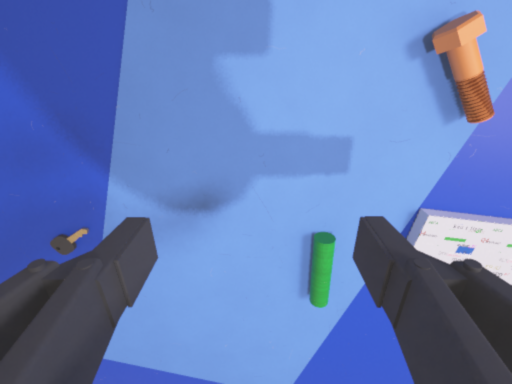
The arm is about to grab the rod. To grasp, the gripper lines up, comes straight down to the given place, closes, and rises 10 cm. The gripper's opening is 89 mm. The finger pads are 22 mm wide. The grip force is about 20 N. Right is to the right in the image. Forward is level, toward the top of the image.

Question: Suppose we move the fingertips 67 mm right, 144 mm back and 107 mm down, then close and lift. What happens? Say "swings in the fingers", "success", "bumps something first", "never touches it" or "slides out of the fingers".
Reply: success
